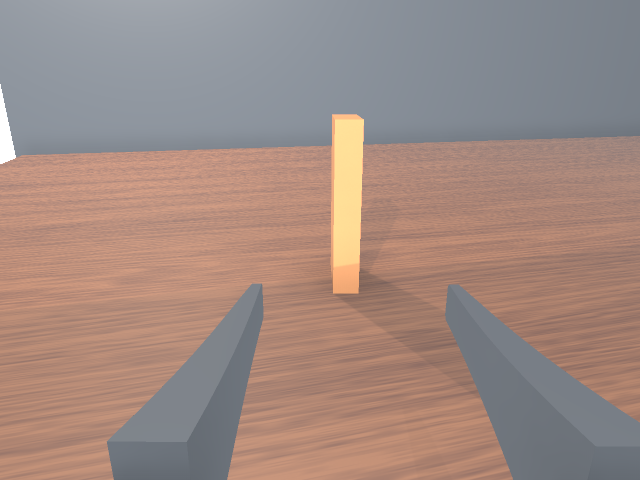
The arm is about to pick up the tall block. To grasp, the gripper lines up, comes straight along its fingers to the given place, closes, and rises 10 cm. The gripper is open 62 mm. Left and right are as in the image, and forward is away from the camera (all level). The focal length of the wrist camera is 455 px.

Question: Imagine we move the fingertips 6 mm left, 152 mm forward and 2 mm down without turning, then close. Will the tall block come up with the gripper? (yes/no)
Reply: yes

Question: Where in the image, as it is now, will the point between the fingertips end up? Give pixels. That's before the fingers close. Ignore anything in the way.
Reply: (329, 199)

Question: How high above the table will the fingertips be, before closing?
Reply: 50 mm
